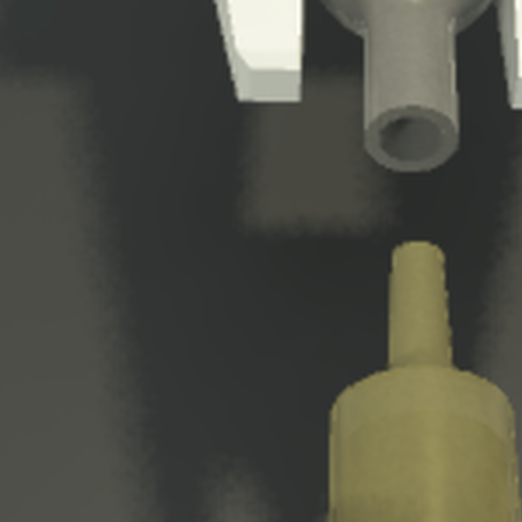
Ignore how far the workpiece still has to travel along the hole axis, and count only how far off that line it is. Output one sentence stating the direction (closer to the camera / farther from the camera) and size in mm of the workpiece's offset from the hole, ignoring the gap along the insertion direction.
The workpiece is 2 mm closer to the camera.
